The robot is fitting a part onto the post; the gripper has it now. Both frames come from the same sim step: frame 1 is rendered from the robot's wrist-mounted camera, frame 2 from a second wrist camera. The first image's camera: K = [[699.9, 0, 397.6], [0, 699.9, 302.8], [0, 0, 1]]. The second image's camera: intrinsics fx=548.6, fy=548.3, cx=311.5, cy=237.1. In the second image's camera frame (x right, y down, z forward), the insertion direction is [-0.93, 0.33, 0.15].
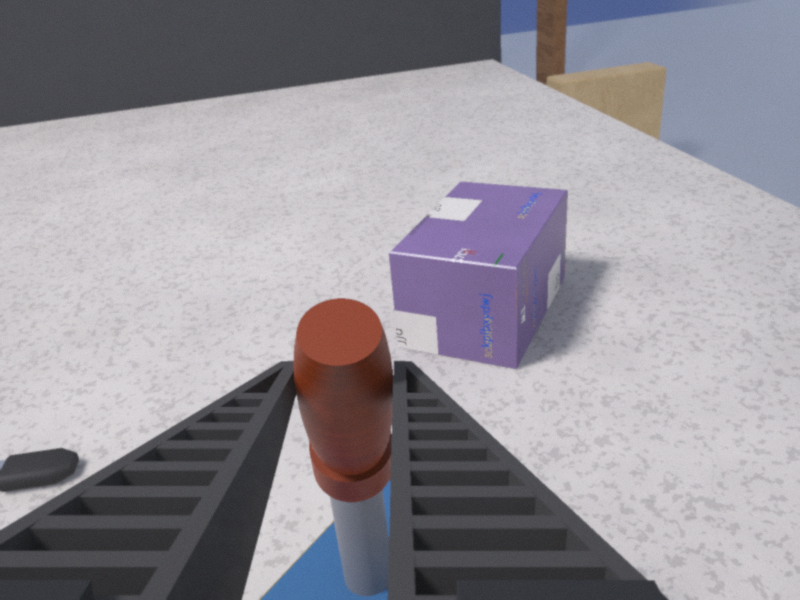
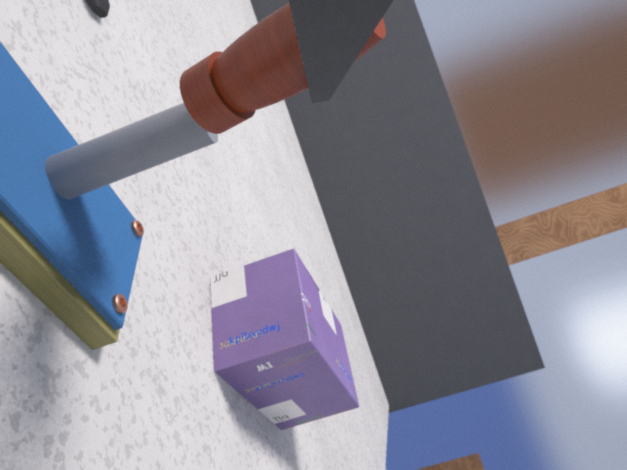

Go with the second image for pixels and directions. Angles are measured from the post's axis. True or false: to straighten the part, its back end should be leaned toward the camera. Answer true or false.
false
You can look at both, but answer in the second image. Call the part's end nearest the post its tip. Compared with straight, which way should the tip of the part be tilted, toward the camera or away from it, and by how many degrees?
Toward the camera, 19°
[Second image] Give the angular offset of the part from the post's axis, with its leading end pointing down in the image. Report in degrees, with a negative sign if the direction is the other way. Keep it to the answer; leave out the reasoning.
6
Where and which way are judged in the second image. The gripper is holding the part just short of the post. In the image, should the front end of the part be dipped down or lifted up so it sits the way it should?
up
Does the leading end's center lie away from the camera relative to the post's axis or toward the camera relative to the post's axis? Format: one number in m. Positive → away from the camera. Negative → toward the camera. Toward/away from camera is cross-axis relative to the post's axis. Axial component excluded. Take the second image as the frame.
-0.012
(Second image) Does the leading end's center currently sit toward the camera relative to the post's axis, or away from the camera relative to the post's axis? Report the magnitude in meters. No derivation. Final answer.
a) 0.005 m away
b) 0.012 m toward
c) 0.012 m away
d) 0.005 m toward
b
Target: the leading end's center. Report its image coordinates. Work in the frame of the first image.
(353, 465)
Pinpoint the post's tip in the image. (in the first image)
(348, 443)
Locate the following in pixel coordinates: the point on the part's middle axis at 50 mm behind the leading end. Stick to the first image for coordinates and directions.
(339, 336)
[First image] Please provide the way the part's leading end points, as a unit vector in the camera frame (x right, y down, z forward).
[0.00, 0.65, 0.76]
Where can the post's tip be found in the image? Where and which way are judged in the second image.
(207, 119)
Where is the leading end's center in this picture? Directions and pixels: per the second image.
(204, 101)
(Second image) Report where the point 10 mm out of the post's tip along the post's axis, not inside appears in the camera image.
(238, 107)
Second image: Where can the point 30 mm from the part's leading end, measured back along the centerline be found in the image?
(292, 50)
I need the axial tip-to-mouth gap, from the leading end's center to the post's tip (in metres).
0.004 m
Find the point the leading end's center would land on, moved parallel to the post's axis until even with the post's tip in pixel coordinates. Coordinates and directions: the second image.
(190, 107)
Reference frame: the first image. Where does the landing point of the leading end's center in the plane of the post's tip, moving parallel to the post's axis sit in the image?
(355, 479)
